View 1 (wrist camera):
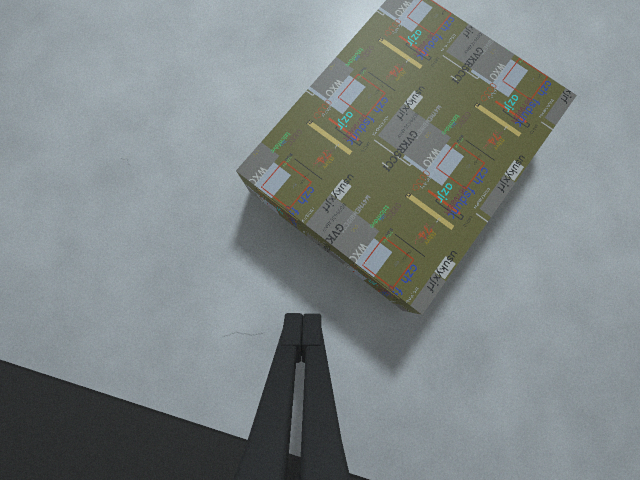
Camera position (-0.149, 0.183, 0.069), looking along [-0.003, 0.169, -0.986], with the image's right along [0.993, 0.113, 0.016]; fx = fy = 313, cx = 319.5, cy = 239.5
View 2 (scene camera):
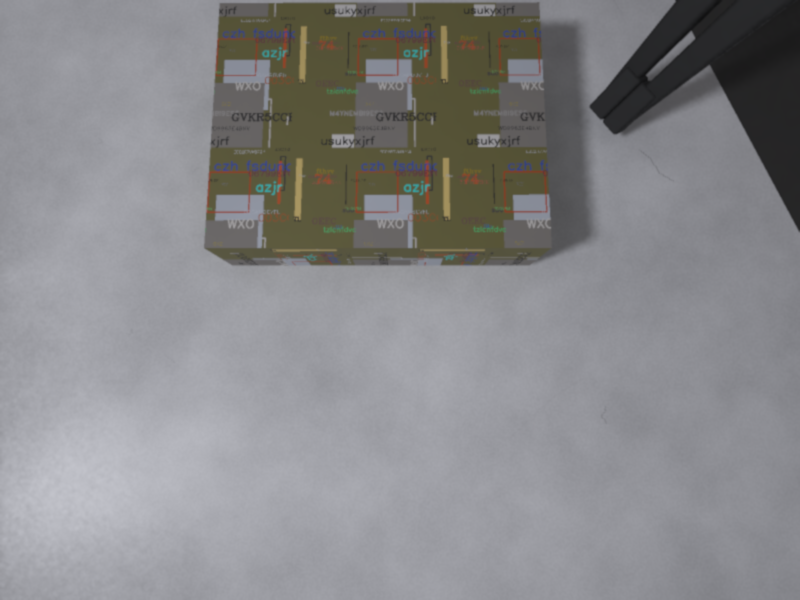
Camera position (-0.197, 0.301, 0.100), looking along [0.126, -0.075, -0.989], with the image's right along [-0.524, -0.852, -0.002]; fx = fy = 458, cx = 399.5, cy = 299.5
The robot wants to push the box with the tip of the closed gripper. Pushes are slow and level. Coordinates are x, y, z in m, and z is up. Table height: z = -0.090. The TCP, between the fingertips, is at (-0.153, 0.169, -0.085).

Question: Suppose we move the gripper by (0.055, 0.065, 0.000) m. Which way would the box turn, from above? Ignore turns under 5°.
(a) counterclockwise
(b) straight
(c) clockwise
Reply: a

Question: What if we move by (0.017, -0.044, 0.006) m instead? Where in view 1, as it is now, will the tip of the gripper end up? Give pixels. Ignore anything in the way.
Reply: (328, 430)

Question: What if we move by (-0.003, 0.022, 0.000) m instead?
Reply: (301, 276)
